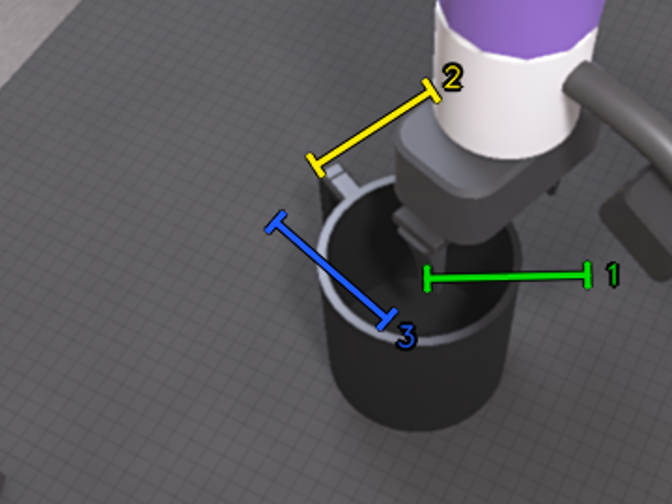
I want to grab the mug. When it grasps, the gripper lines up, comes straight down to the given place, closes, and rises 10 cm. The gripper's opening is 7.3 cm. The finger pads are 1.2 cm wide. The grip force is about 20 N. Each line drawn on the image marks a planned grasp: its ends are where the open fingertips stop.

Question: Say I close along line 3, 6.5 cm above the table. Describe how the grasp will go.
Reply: It's held firmly, and lifts cleanly.
